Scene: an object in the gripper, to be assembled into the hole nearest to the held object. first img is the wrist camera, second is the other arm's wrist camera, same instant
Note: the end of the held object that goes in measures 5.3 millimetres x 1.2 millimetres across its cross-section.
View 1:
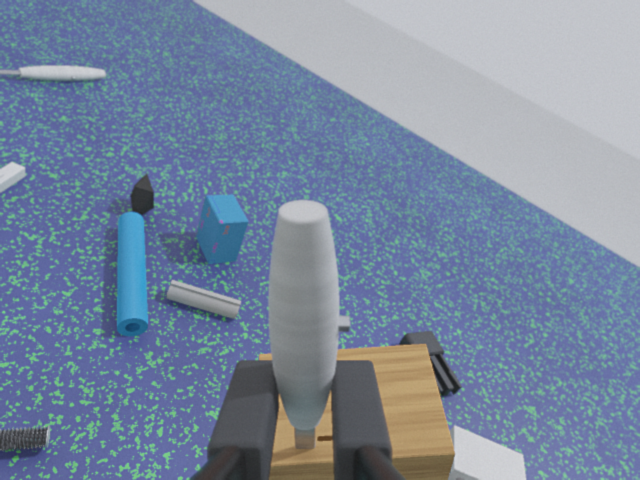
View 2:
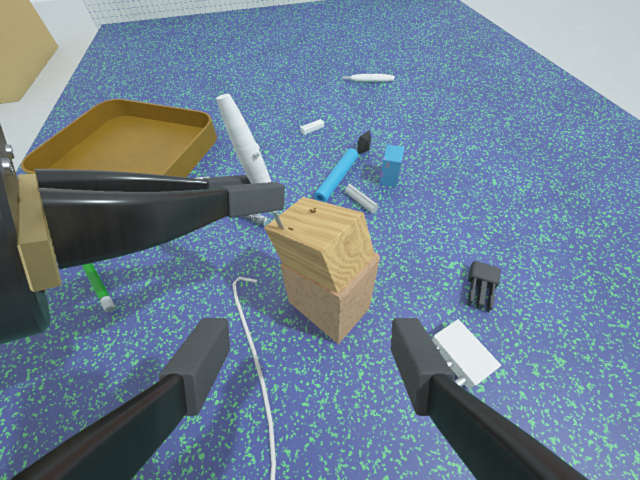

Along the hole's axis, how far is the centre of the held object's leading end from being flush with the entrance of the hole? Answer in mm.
0 mm
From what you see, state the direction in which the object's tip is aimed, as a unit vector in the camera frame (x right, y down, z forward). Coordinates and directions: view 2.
[0.26, 0.74, 0.62]
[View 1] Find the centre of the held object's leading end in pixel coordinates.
[304, 446]
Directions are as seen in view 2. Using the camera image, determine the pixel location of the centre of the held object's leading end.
[281, 228]
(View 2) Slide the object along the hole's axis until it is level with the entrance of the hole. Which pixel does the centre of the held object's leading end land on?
[281, 228]
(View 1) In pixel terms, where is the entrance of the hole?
[327, 438]
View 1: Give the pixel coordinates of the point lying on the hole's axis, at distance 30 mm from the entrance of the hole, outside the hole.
[323, 368]
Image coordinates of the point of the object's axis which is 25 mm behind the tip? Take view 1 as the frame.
[304, 390]
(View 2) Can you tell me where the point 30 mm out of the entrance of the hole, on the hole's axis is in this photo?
[269, 183]
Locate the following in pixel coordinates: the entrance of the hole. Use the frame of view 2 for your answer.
[290, 228]
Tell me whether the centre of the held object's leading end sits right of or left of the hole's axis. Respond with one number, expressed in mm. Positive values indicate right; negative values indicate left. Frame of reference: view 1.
-6
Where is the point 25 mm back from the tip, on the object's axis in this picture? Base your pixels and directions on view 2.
[265, 191]
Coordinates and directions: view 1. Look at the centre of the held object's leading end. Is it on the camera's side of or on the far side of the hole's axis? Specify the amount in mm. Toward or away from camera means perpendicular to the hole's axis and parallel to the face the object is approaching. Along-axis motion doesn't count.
2 mm to the camera's side
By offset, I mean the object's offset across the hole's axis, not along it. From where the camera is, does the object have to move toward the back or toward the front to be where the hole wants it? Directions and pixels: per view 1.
back
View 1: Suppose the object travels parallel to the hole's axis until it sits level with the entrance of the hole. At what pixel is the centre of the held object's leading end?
[305, 447]
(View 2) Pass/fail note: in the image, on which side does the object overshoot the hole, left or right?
Left
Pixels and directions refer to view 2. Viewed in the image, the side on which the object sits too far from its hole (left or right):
Left
